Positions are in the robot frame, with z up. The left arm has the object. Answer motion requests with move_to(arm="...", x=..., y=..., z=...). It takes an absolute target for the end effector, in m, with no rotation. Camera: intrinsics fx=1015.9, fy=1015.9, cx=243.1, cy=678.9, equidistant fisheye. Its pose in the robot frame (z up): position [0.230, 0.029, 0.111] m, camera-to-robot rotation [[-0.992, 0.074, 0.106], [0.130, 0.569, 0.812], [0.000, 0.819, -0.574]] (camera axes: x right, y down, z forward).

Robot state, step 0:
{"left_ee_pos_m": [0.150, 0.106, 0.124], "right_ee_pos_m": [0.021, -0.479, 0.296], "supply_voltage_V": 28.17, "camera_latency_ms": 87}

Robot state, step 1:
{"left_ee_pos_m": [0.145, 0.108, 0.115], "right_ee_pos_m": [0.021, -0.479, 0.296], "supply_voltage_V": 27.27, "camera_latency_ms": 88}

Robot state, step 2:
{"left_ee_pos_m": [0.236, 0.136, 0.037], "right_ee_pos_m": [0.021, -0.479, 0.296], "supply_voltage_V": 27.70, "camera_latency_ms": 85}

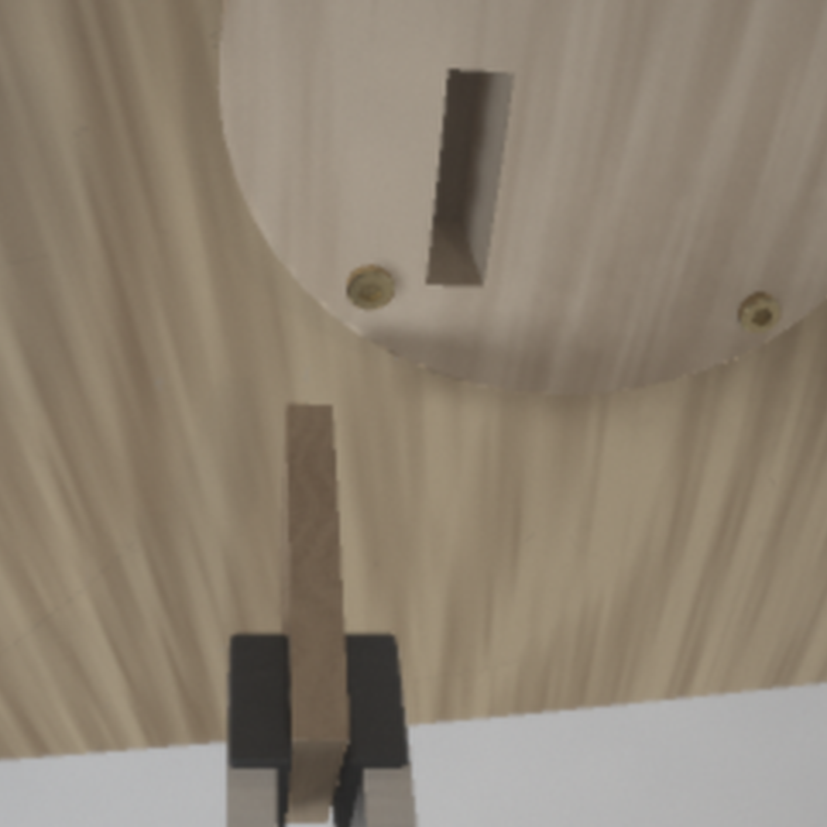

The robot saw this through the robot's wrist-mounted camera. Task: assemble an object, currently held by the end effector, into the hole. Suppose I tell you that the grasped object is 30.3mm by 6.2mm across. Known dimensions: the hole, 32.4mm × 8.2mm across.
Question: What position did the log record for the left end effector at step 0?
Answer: [0.150, 0.106, 0.124]
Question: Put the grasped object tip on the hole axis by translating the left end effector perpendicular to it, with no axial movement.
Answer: move_to(arm="left", x=0.211, y=0.098, z=0.037)
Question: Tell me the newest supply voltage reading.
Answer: 27.70 V
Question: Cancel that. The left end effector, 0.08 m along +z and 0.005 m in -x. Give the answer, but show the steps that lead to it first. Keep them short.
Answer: Now at [0.236, 0.136, 0.037]
Move by [-0.005, 0.000, 0.080]
x: 0.236 - 0.005 = 0.231
y: 0.136 + 0.000 = 0.136
z: 0.037 + 0.080 = 0.117
Answer: move_to(arm="left", x=0.231, y=0.136, z=0.117)
